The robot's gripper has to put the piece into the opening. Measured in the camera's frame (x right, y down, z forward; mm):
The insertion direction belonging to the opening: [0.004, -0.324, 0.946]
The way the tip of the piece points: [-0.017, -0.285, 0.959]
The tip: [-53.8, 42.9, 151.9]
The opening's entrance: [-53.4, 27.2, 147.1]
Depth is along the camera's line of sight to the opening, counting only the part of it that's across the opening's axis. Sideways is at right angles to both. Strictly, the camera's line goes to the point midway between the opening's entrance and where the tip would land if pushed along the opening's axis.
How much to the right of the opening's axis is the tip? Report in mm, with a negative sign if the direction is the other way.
8.8
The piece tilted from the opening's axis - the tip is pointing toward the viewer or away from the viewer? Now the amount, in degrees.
3° away
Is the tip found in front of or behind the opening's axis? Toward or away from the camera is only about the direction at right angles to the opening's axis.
behind
